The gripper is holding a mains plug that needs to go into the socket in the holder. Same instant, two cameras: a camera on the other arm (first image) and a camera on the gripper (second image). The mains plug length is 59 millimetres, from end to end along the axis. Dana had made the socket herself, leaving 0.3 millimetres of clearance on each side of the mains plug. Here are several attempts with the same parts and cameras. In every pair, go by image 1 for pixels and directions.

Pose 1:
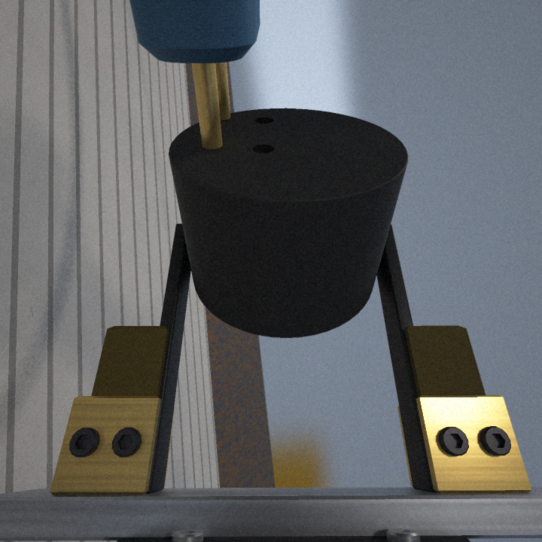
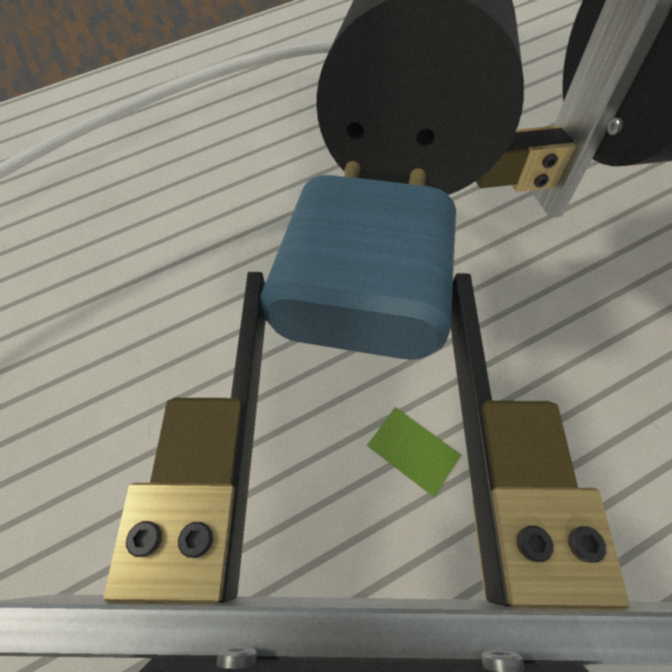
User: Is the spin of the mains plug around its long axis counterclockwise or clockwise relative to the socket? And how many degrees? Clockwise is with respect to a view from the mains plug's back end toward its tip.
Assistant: 0 deg

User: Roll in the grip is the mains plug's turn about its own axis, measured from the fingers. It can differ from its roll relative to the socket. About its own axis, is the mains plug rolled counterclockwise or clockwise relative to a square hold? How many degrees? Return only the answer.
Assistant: 0 deg

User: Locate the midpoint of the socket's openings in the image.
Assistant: (263, 133)

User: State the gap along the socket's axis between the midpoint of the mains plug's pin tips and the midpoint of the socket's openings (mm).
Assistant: 0

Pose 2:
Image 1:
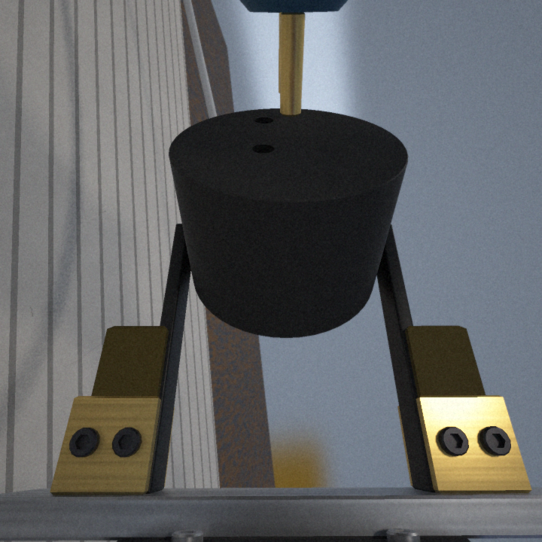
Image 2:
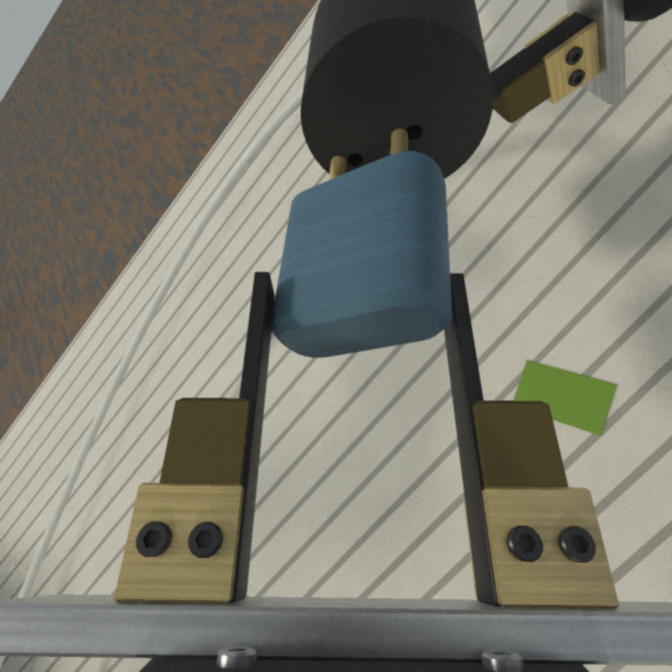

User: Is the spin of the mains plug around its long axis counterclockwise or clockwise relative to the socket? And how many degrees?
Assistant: 0 deg

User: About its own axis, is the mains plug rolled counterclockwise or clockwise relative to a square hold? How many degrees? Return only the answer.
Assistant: 31 deg counterclockwise

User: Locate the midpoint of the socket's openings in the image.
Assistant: (263, 133)

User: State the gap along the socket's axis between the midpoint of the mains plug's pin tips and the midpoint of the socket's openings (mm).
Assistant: 6

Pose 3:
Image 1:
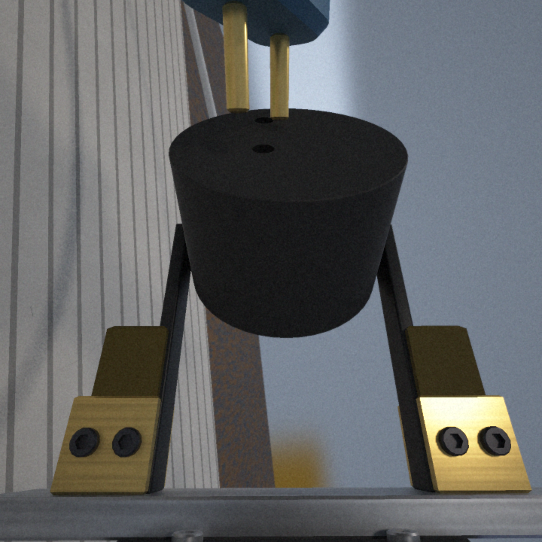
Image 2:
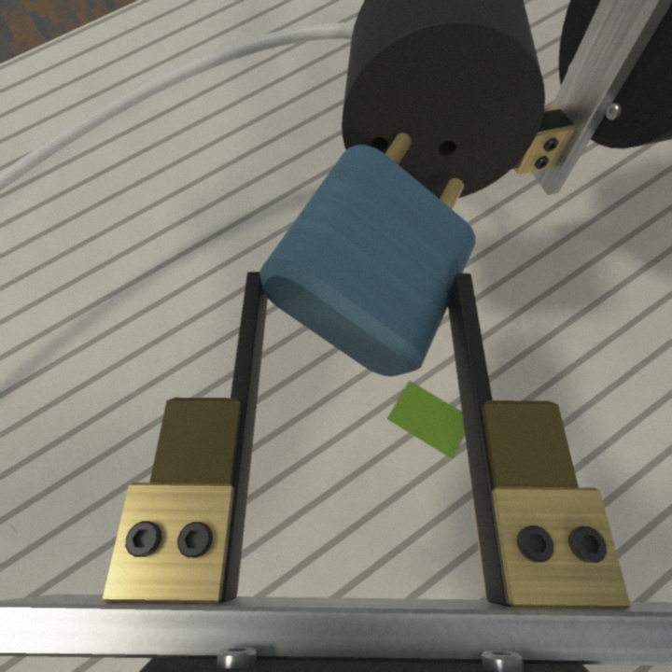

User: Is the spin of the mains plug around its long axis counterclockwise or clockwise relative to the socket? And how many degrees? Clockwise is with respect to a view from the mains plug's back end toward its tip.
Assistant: 26 deg clockwise

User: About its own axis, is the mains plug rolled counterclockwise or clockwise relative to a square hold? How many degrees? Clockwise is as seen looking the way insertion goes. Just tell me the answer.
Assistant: 26 deg clockwise

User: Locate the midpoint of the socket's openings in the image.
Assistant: (263, 133)

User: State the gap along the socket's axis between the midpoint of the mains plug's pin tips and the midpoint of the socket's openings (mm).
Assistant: 5

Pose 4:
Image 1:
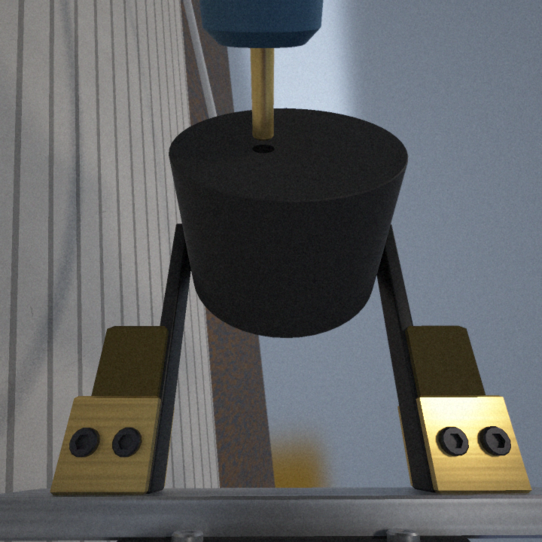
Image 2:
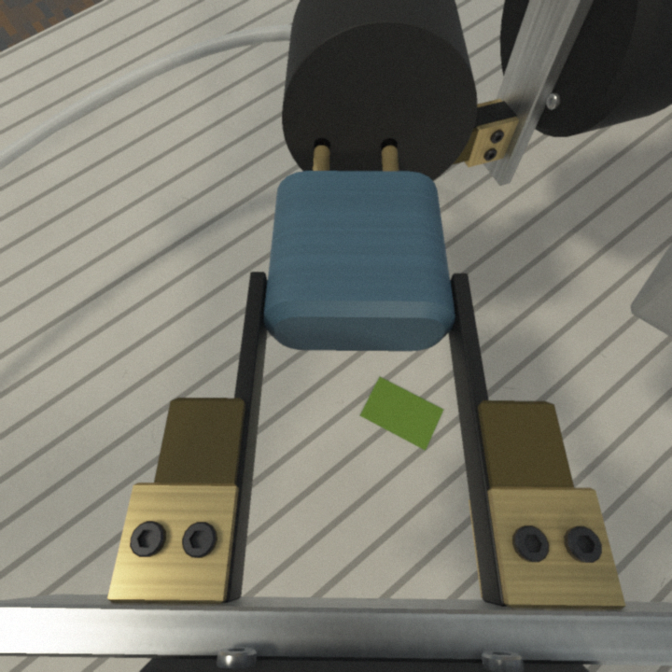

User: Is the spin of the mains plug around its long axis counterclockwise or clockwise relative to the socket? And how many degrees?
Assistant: 0 deg

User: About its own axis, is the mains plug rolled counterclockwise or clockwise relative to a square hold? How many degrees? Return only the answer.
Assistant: 0 deg

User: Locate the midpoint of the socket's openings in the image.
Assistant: (263, 133)

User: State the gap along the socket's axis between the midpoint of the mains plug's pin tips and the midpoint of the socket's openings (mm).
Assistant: 2
